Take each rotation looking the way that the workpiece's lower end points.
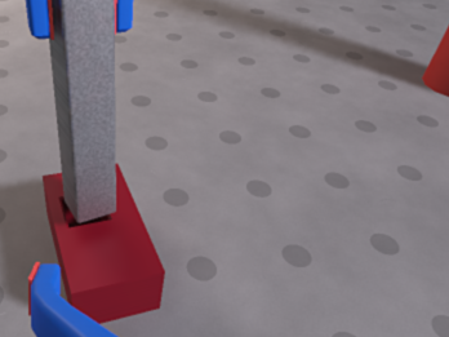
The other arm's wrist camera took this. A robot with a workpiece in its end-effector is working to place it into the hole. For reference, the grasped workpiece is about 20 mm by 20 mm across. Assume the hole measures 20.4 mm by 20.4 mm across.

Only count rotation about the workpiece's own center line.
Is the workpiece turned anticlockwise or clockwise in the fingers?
Anticlockwise

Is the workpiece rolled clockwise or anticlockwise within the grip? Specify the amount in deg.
Anticlockwise, 9 degrees
